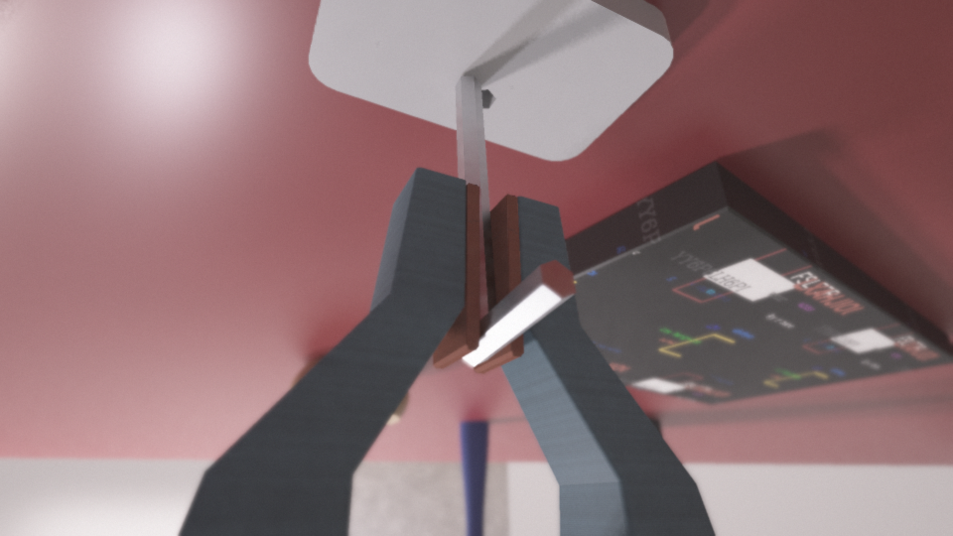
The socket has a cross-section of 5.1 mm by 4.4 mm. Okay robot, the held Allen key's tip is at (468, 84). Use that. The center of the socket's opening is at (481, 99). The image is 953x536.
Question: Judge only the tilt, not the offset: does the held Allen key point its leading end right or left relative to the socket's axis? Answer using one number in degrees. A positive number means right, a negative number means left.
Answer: -2

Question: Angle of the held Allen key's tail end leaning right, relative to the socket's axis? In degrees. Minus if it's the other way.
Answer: 2

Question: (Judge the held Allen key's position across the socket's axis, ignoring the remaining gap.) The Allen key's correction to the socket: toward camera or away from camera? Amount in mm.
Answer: Away from camera, 4 mm.

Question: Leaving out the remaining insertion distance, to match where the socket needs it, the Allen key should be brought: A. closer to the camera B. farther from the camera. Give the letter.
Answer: B

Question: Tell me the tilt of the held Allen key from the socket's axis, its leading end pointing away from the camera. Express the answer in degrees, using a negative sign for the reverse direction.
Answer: 5

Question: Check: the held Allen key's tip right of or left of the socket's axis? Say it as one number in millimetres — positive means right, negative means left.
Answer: -2

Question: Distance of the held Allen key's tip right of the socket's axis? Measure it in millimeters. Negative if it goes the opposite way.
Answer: -2

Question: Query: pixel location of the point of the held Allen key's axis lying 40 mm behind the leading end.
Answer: (478, 295)

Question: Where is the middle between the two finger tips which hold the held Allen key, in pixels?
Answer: (476, 206)

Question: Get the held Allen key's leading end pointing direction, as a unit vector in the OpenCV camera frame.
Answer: [-0.04, -0.85, 0.52]

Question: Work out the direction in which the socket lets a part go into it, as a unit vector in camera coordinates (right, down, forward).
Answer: [-0.01, -0.90, 0.45]

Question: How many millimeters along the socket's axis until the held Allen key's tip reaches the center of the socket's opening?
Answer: 0 mm

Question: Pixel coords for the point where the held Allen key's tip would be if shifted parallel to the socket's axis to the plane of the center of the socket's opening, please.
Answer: (468, 83)

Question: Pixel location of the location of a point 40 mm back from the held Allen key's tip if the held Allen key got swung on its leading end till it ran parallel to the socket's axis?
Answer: (468, 307)
